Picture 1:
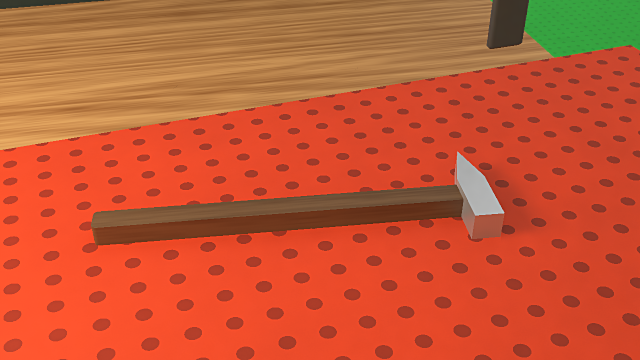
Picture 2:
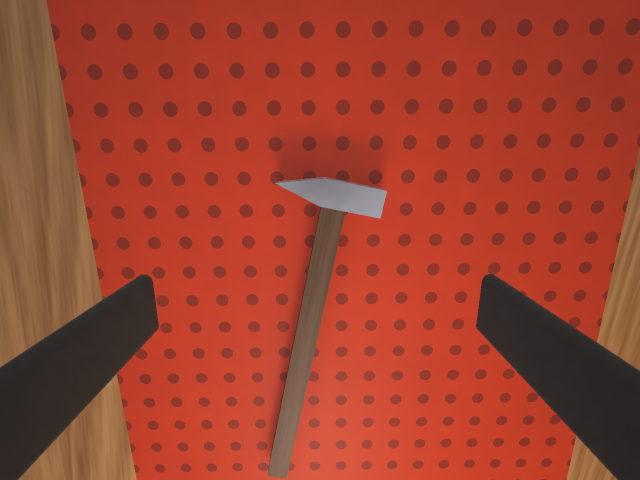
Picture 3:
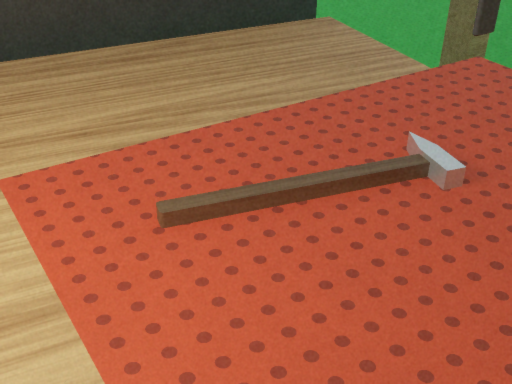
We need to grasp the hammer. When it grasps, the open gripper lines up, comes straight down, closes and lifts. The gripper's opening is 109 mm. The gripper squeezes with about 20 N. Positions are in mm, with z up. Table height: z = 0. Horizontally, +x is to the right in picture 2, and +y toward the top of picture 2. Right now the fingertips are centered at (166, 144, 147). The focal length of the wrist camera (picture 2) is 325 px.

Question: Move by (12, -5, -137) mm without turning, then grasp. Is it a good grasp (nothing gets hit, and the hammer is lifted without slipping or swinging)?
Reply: Yes.

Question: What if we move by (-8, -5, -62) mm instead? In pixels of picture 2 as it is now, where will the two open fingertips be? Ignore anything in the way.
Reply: (199, 261) and (406, 261)

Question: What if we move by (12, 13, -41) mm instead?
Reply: (224, 237) and (465, 237)
